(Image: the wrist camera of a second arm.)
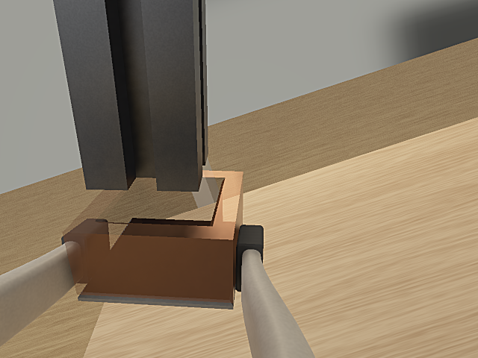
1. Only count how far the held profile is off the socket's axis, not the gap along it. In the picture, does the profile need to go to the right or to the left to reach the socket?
It needs to go to the right.

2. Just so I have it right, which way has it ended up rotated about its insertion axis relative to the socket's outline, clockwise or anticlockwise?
Anticlockwise

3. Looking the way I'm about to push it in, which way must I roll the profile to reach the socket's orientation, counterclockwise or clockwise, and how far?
Clockwise, 4°.

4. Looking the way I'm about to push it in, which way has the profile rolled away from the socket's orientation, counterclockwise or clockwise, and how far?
Counterclockwise, 4°.
